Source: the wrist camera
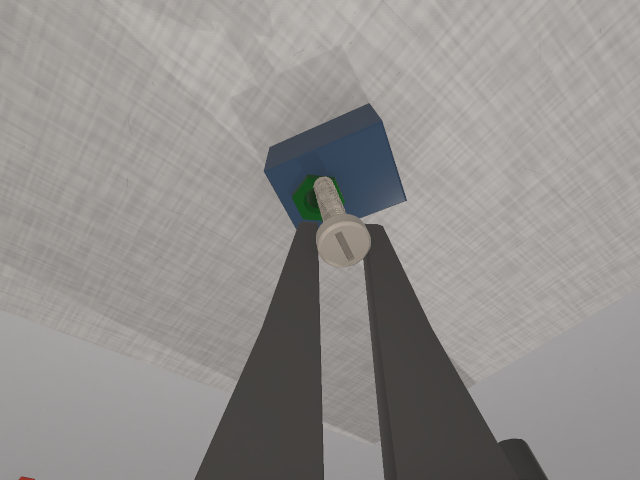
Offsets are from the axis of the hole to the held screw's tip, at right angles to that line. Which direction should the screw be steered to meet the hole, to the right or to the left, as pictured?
It should be steered to the left.

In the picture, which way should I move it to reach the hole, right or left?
left

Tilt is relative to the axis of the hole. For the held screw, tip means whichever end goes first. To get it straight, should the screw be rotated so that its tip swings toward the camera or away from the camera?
Toward the camera

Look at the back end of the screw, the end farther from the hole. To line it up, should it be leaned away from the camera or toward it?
Away

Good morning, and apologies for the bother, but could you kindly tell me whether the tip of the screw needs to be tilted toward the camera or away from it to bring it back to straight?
Toward

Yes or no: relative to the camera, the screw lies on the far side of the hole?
No

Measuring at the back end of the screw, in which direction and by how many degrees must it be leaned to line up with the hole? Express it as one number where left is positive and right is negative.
+5°

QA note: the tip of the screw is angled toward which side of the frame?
Left
